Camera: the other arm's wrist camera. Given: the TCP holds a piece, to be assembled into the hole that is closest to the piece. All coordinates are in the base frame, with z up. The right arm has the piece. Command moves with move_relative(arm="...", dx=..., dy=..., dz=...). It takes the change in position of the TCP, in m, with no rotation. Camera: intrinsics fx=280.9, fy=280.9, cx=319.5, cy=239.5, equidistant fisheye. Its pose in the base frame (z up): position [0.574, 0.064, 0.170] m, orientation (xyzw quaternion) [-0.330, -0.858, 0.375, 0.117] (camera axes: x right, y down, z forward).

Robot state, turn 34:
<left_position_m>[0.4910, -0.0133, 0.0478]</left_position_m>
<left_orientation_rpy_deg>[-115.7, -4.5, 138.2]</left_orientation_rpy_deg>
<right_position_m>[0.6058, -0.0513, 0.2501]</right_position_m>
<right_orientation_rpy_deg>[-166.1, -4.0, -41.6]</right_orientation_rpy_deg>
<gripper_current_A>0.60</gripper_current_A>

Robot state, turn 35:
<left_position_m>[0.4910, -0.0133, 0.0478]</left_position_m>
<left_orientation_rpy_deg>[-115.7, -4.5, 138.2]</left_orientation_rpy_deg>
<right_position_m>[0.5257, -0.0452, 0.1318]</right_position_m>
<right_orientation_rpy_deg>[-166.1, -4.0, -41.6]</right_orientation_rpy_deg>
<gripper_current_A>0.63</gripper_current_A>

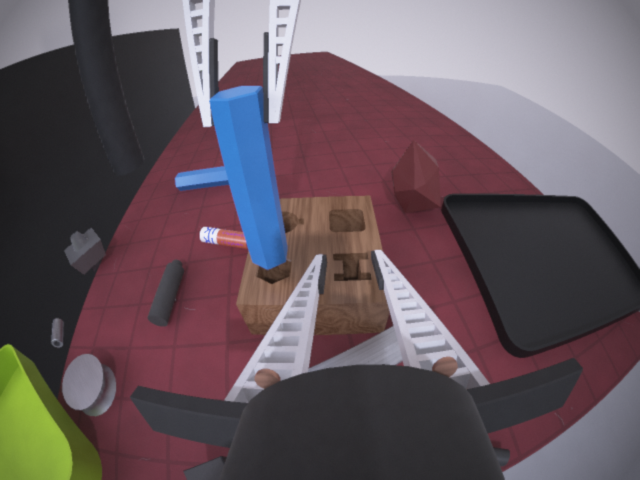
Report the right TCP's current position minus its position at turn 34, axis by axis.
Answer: [-0.0801, 0.0061, -0.1183]
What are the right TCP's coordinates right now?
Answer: [0.5257, -0.0452, 0.1318]
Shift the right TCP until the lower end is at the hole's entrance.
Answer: move_relative(arm="right", dx=-0.0001, dy=-0.0001, dz=-0.0118)
